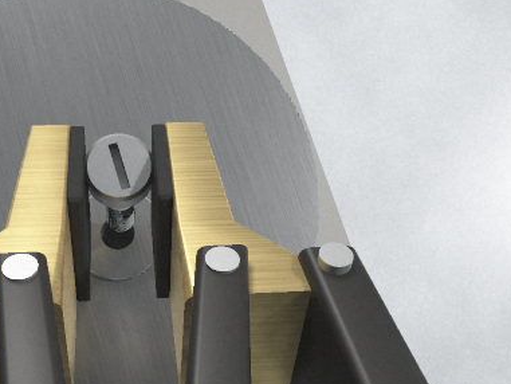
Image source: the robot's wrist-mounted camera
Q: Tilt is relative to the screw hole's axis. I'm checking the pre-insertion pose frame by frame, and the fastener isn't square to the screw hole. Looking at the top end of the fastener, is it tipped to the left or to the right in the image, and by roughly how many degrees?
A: To the right, about 2°
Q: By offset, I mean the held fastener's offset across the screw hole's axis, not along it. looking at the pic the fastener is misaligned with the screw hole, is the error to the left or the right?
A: to the right
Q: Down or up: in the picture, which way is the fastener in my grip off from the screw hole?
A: up
